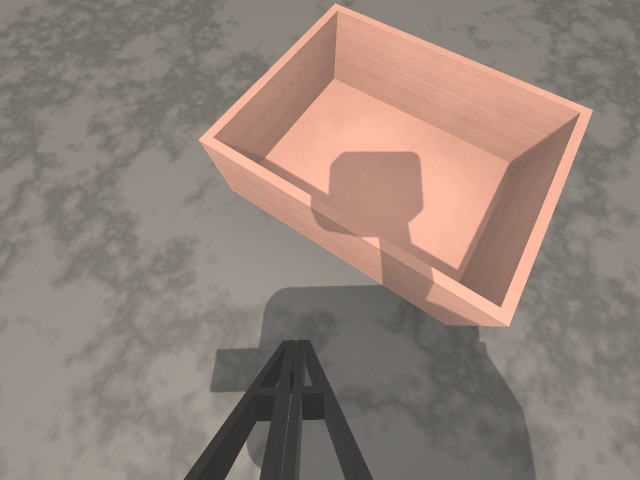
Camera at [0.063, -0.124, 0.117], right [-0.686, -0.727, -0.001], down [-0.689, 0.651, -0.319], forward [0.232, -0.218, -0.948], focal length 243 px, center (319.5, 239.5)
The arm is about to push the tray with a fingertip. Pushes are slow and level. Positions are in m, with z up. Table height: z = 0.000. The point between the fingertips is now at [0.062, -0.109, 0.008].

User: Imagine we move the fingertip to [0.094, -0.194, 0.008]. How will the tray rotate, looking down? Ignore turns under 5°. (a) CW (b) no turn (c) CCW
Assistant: b
